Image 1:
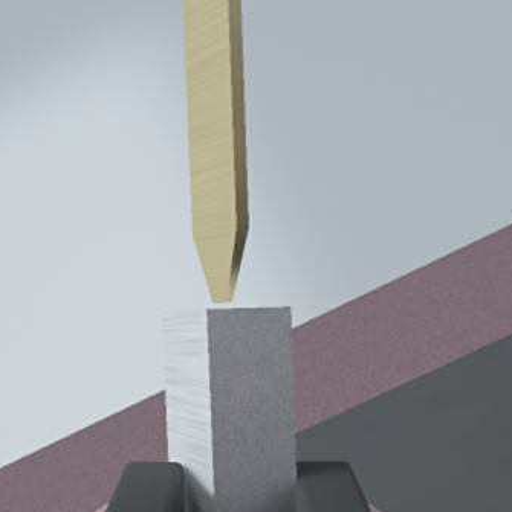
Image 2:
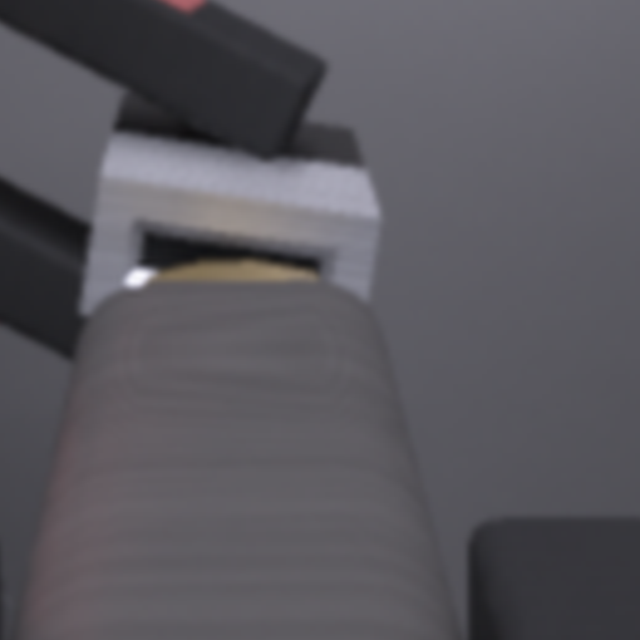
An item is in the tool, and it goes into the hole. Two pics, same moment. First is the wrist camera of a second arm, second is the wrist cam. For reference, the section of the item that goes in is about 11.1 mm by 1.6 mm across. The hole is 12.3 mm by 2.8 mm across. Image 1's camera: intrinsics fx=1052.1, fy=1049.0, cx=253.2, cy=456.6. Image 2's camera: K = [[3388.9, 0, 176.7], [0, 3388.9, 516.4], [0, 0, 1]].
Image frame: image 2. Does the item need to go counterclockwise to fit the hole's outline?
No
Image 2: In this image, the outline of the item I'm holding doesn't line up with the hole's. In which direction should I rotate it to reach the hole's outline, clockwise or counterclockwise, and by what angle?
Clockwise, 10°.
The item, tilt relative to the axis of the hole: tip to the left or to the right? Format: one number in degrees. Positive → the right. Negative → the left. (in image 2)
0
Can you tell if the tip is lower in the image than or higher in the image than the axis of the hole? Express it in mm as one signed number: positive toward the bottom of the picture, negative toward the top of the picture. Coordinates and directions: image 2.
0.0
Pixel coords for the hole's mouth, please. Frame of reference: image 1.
(222, 309)
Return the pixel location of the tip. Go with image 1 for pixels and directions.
(222, 302)
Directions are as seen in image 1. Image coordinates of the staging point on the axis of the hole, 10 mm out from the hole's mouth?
(219, 221)
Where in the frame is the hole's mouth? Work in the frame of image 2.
(230, 266)
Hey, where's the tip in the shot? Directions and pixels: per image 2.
(230, 268)
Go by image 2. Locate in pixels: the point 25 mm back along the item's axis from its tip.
(231, 333)
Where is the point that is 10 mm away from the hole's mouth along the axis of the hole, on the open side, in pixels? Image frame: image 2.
(230, 290)
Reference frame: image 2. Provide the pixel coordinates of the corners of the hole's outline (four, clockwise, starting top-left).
(143, 232), (323, 260), (316, 300), (137, 272)
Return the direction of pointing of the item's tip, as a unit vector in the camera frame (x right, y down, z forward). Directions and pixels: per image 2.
[0.01, -0.23, 0.97]
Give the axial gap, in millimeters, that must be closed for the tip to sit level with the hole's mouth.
0.8 mm
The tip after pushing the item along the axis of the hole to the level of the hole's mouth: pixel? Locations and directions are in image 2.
(230, 266)
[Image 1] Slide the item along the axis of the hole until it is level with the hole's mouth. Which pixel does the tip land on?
(222, 309)
